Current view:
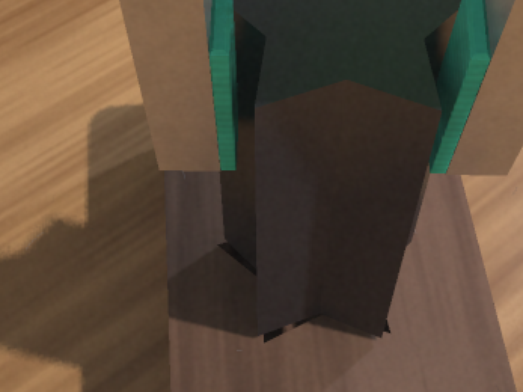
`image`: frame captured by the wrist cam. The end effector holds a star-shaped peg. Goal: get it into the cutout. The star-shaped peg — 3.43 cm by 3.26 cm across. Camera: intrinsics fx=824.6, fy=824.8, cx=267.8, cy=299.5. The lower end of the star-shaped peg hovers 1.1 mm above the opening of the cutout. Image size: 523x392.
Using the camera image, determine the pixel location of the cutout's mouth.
[317, 264]

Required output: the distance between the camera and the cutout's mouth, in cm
15.0 cm

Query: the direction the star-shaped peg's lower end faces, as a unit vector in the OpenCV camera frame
[0.00, 0.50, 0.86]

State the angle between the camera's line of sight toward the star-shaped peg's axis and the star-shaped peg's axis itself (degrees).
33

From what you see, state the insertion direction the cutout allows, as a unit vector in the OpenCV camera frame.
[0.00, 0.50, 0.86]

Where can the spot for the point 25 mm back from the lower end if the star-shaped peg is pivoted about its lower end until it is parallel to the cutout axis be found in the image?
[327, 177]

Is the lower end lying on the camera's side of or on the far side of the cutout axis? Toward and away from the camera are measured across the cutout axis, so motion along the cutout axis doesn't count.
Camera's side

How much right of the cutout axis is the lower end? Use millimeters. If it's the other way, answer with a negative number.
0.2

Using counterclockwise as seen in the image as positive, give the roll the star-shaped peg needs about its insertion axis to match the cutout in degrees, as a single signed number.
6

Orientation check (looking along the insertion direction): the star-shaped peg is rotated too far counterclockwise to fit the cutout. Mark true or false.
False
